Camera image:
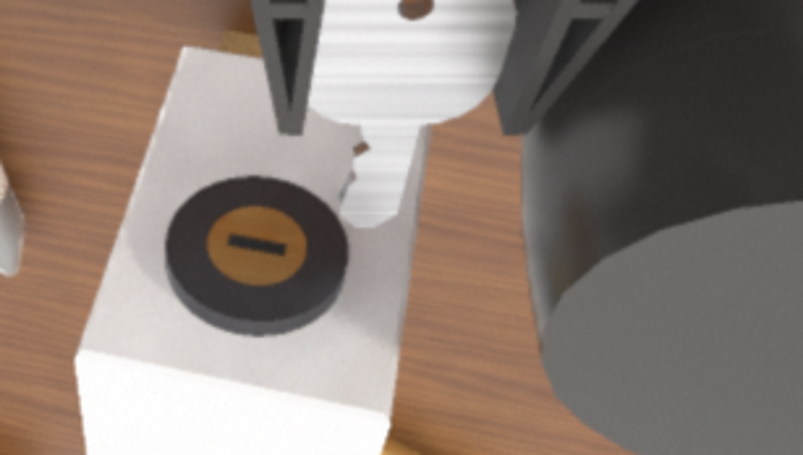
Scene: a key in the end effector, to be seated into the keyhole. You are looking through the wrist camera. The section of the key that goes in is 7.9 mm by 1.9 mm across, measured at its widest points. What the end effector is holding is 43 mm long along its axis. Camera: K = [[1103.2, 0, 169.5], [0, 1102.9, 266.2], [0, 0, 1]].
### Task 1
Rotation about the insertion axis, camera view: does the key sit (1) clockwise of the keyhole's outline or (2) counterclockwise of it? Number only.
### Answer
2

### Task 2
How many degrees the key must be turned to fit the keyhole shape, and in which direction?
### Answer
13.8° clockwise

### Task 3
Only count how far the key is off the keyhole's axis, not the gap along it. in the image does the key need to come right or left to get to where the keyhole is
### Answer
left

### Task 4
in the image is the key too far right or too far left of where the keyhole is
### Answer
too far right

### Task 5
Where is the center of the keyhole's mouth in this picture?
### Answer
(257, 245)

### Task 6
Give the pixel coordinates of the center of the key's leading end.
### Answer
(363, 222)

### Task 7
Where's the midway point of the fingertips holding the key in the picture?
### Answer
(395, 91)

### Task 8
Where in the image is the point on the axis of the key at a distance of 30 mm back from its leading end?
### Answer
(400, 58)

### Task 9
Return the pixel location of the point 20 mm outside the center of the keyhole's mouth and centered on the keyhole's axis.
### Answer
(267, 148)

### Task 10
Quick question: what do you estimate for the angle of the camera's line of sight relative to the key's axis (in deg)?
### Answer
39.8 deg

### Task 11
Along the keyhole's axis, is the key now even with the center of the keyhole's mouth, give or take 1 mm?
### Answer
no

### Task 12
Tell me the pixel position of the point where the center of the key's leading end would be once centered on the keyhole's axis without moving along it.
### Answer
(259, 216)

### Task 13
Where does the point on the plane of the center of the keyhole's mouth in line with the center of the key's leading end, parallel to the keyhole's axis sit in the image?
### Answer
(356, 250)
